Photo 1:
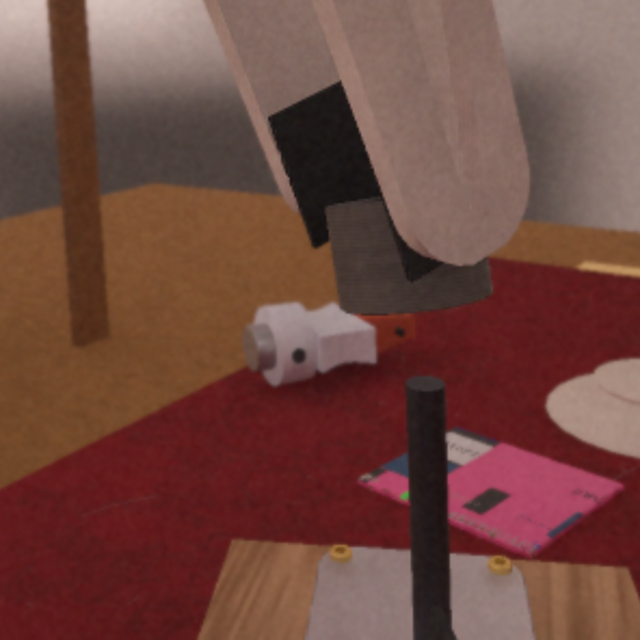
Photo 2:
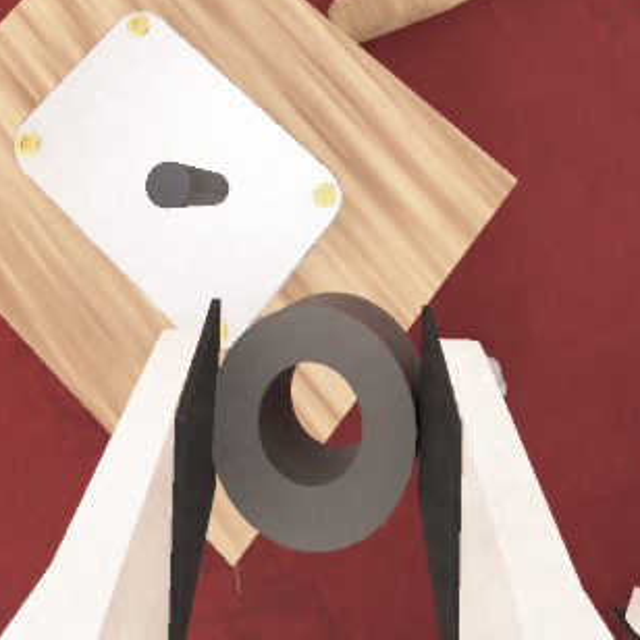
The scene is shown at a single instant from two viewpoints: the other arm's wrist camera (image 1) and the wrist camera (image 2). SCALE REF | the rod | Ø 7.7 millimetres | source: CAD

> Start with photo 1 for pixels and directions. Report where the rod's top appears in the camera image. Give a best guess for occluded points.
(425, 383)
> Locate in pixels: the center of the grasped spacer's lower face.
(415, 300)
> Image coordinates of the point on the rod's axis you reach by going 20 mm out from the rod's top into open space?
(422, 285)
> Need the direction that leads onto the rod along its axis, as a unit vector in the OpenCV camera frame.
[0.06, 0.99, 0.12]
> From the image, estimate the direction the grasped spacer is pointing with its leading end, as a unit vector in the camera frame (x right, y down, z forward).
[0.14, 0.99, -0.05]
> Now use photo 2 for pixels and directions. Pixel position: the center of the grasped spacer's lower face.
(336, 392)
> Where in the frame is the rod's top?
(167, 184)
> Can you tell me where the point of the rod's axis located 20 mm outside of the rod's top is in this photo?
(144, 182)
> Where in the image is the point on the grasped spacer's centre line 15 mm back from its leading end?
(312, 420)
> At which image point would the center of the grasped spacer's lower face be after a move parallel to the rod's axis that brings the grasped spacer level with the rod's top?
(333, 353)
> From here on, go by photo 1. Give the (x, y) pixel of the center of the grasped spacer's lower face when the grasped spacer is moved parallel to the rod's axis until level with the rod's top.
(420, 474)
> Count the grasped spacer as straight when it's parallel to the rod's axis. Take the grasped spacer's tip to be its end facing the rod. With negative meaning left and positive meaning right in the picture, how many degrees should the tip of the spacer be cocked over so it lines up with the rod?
-7°
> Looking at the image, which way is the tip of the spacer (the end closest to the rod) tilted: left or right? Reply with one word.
right
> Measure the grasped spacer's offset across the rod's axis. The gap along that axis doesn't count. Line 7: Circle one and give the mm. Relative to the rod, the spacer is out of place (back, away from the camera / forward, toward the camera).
Forward, toward the camera, 38.2 mm
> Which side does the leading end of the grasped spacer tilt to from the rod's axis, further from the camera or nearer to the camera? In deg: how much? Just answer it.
nearer, 9 degrees
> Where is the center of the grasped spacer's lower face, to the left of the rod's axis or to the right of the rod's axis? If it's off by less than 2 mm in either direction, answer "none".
none
